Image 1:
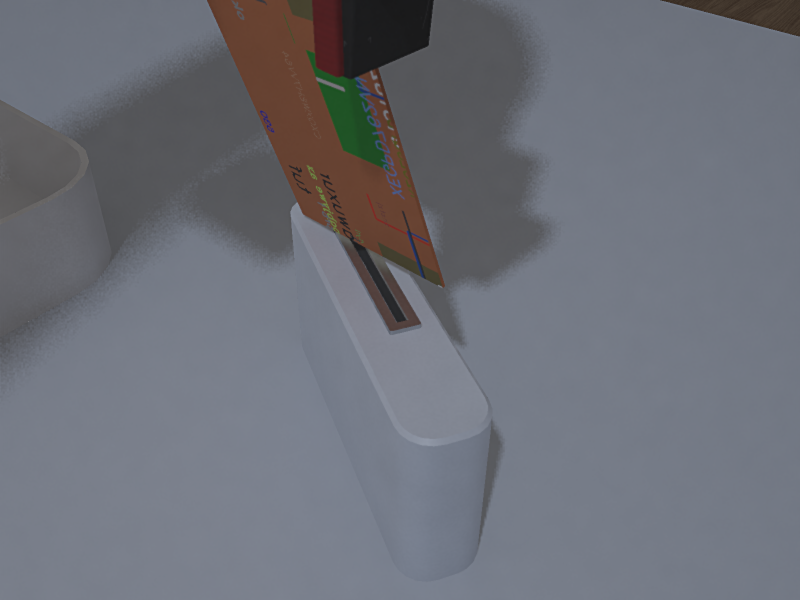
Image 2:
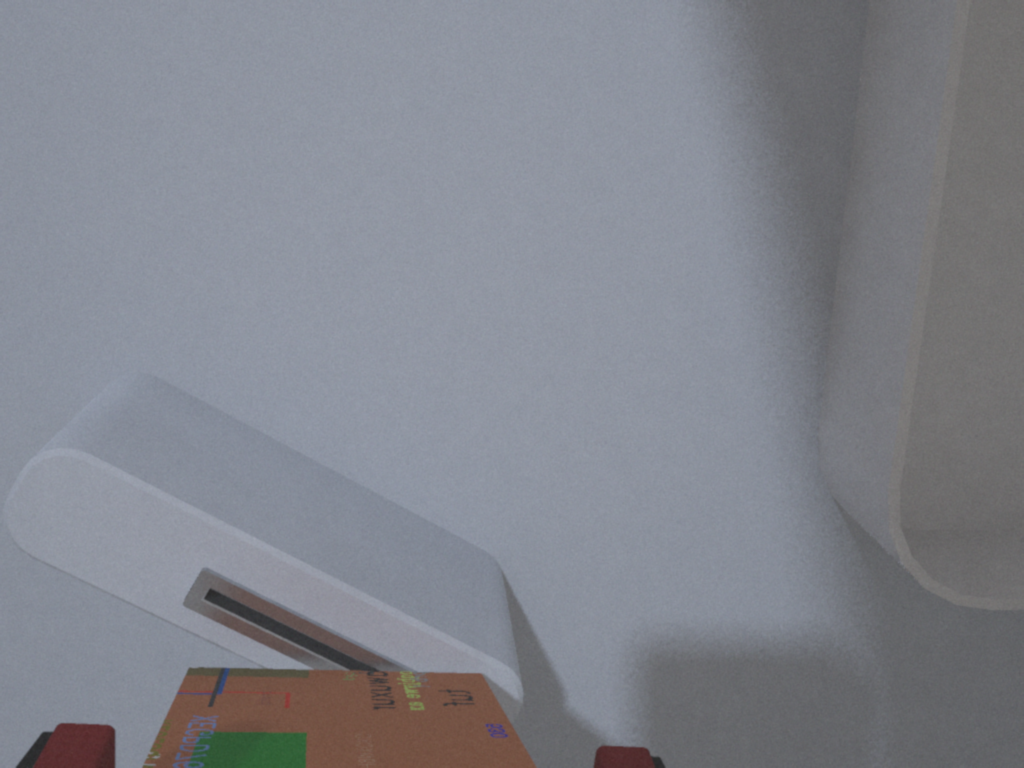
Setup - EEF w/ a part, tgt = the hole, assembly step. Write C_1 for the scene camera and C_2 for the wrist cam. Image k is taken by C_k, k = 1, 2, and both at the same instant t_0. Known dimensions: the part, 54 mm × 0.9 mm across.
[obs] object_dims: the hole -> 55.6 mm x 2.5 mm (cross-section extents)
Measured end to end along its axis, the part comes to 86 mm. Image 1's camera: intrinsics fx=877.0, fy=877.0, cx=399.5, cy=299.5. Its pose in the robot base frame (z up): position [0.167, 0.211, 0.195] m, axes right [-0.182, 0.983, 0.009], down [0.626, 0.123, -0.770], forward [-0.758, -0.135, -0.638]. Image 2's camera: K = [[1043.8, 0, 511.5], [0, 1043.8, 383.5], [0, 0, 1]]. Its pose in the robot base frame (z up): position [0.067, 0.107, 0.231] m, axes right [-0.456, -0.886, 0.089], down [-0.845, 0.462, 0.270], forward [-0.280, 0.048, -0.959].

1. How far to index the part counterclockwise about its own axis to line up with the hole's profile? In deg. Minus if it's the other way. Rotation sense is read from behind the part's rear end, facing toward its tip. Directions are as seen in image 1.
-26
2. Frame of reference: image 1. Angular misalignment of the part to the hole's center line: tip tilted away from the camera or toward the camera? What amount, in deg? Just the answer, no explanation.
away, 9°
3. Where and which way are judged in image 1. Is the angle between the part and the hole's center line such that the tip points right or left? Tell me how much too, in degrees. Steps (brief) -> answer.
Tip at (369, 248)
50 mm back along its center line: (311, 97)
If it were straight, that would be at (366, 74)
The difference has a component of 55.1 px left
At about 4.38 px/mm, that's 55.1 / 4.38 = 12.6 mm
Its rear end leans asin(12.6 / 50) = 15° that way, so its tip points right
=> right, 15°
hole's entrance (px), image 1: (365, 256)
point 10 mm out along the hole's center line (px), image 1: (364, 226)
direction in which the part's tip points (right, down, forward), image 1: [0.24, 0.64, 0.73]
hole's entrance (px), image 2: (340, 659)
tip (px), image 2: (338, 672)
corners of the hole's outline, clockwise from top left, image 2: (209, 588), (470, 716), (463, 726), (203, 599)
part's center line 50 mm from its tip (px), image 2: (346, 766)
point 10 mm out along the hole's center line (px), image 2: (336, 688)
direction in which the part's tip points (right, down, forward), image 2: [-0.18, 0.01, 0.98]
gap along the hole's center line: 2.0 mm
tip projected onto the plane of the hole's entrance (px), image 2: (339, 666)
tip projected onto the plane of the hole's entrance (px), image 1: (369, 254)
